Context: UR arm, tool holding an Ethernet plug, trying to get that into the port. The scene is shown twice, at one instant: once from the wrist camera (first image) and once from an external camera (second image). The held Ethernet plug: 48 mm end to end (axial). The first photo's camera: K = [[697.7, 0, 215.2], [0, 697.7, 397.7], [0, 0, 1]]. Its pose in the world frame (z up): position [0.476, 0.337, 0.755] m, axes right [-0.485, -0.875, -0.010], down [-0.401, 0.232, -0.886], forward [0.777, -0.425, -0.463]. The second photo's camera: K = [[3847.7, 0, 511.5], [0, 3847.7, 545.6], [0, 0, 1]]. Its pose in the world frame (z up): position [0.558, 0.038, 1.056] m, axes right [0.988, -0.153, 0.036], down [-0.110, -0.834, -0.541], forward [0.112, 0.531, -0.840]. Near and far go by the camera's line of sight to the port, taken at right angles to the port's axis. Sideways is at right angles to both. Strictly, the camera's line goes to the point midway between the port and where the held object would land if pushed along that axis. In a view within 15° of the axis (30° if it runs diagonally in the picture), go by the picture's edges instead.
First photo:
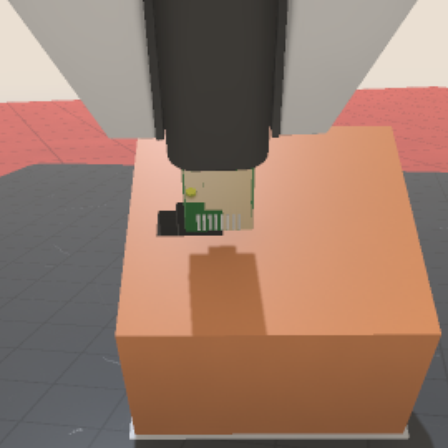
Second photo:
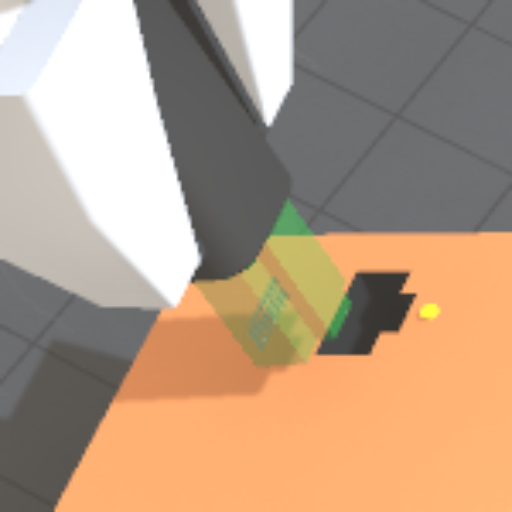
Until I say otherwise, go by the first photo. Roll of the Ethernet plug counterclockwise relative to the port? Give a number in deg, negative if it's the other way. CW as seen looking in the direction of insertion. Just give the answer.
1
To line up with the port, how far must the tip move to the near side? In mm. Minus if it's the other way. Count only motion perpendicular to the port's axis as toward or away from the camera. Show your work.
The first photo: tip at (218, 218), port at (190, 222)
The second photo: tip at (302, 325), port at (363, 312)
Let g be the gap along the axis, d the offset away from the first photo's camera, and s the offset to the right in the first photo
s ≈ 5.2 mm
In the first photo it looks 0.6 mm out along the axis: 0.76 g + 0.65 d - 0.02 s = 0.6
In the second photo it looks 2.3 mm out along the axis: 0.79 g - 0.43 d - 0.45 s = 2.3
Solving: g = 3.9 mm, d = -3.5 mm
Answer: -3.5
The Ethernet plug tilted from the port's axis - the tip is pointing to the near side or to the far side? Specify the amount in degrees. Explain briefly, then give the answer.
Tip at (218, 218)
30 mm back along its center line: (216, 58)
If it were straight, that would be at (216, 50)
The difference has a component of 7.3 px to the near side
At about 3.8 px/mm, that's 7.3 / 3.8 = 1.9 mm
Its rear end leans asin(1.9 / 30) = 4° that way, so its tip points to the far side
Answer: Far side, 4°
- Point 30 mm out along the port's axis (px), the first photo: (181, 64)
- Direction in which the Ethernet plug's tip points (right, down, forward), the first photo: [0.01, 0.52, 0.85]
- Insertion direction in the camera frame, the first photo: [0.01, 0.58, 0.82]
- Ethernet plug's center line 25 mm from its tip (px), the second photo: (183, 162)
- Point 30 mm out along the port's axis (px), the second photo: (238, 115)
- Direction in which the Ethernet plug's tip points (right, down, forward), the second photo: [0.45, 0.63, 0.64]
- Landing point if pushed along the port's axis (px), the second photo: (318, 349)
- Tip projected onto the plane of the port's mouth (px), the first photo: (218, 235)
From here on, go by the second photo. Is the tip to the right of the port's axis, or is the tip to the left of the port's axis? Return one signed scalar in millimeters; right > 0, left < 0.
-6.2
